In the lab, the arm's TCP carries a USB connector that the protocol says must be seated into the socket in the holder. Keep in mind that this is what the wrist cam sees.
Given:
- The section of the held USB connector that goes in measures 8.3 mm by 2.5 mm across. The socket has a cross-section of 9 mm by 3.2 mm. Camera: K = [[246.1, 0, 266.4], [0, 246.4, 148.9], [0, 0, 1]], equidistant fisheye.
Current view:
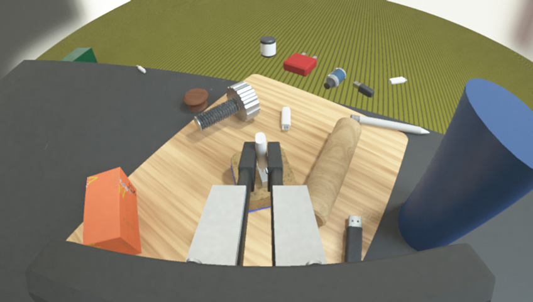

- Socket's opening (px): [267, 170]
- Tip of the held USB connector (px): [263, 168]
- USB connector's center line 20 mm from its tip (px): [261, 154]
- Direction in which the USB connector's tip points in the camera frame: [0.04, 0.59, 0.81]
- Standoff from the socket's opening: 14.3 mm
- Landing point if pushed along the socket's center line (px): [263, 177]
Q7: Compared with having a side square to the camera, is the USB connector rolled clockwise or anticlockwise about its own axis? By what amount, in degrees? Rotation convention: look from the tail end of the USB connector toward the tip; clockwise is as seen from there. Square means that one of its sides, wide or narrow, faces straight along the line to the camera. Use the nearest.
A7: Can't tell exactly from this view: somewhere between 21 degrees clockwise and 9 degrees anticlockwise. I'd look again from closer, or from another side.
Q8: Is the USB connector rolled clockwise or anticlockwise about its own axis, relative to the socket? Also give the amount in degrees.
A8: Hard to tell from this view: somewhere between 29 degrees clockwise and 0 degrees. I'd look again from closer, or from another side.
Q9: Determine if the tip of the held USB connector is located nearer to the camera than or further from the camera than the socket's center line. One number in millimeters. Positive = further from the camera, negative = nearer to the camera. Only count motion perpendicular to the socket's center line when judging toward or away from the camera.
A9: -6.9
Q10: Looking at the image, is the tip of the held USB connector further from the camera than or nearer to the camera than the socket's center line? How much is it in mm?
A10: Nearer, 6.9 mm
